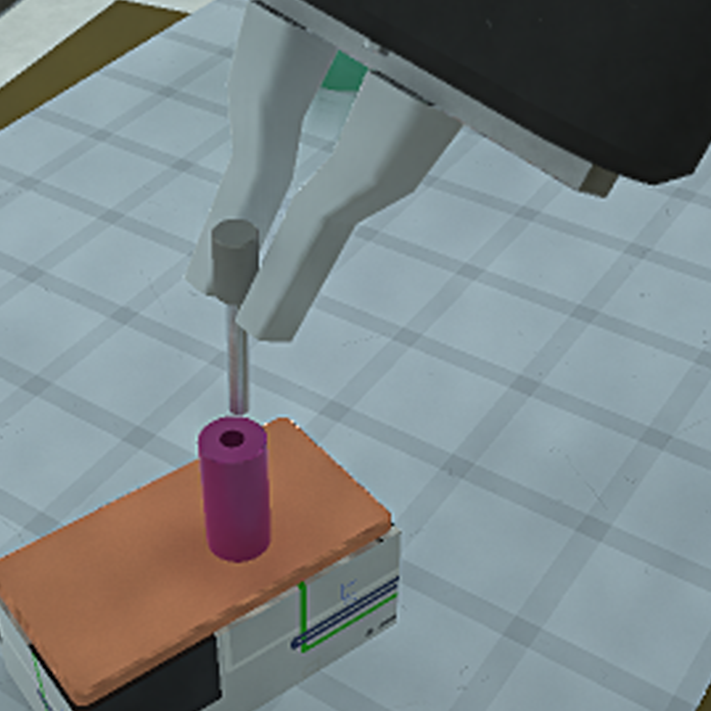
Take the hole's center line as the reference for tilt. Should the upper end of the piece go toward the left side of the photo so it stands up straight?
Yes
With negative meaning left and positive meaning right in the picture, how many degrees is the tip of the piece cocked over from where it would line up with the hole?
-2°
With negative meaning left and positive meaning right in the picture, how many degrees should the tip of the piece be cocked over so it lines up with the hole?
2°
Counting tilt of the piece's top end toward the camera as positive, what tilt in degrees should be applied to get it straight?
-2°
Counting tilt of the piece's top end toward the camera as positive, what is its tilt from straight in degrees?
2°
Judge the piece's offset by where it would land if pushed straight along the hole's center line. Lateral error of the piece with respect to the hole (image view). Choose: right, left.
Right
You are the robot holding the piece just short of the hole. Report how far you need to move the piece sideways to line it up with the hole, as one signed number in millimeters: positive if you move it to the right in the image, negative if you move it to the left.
-2.1 mm
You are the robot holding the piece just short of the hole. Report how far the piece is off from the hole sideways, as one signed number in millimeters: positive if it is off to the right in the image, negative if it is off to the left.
+2.1 mm
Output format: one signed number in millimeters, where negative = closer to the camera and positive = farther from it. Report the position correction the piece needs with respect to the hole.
-4.5
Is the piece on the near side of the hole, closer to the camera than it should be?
No
